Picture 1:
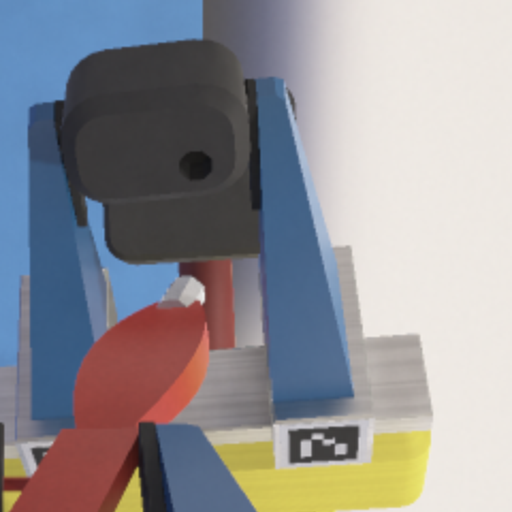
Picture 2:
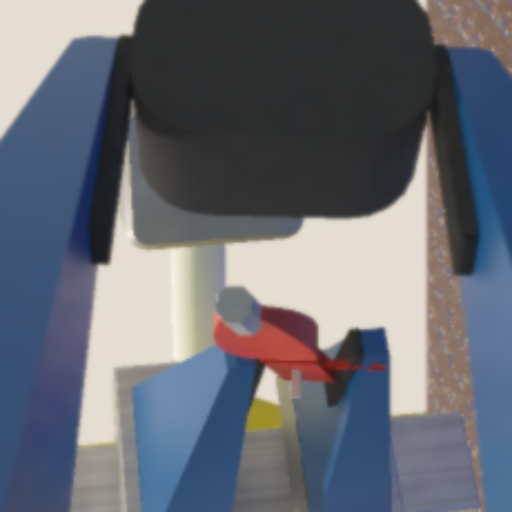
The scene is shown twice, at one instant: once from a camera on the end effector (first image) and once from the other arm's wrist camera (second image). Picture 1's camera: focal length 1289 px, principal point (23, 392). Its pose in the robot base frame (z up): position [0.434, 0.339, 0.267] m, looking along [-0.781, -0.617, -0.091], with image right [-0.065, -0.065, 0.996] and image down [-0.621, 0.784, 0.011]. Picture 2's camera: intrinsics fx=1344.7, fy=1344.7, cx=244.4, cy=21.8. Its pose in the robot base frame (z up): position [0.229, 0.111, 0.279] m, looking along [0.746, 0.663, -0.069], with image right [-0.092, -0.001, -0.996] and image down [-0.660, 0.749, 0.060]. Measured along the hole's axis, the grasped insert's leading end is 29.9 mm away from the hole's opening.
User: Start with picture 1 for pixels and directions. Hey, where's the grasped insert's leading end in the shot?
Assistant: (187, 292)

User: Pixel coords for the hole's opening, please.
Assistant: (195, 165)

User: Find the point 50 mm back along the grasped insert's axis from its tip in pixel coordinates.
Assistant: (67, 502)

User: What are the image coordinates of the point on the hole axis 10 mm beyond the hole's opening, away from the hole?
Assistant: (197, 204)

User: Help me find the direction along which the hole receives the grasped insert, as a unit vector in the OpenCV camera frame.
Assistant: [0.08, -0.64, 0.77]

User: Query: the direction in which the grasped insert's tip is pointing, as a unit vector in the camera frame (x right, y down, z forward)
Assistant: [0.31, -0.43, 0.85]

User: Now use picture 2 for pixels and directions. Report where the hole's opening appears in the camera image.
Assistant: (219, 168)

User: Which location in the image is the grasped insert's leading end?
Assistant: (234, 304)

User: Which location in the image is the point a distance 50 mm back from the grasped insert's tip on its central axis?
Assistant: (302, 365)

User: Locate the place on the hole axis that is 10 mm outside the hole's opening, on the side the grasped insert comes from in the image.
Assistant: (219, 219)

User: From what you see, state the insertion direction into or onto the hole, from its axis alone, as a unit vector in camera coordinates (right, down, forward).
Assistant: [0.02, -0.59, -0.80]

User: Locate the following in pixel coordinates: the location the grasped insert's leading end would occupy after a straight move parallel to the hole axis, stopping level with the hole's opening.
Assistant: (237, 167)

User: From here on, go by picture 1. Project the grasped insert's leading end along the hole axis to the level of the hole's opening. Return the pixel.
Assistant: (183, 166)

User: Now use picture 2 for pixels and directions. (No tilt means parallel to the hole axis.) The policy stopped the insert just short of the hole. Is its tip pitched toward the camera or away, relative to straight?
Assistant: Its tip is pitched toward the camera.

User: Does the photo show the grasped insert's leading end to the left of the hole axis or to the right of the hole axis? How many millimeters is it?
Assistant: right, 1.7 mm

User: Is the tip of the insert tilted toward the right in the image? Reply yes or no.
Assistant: no

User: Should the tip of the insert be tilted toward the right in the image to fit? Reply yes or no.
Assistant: yes
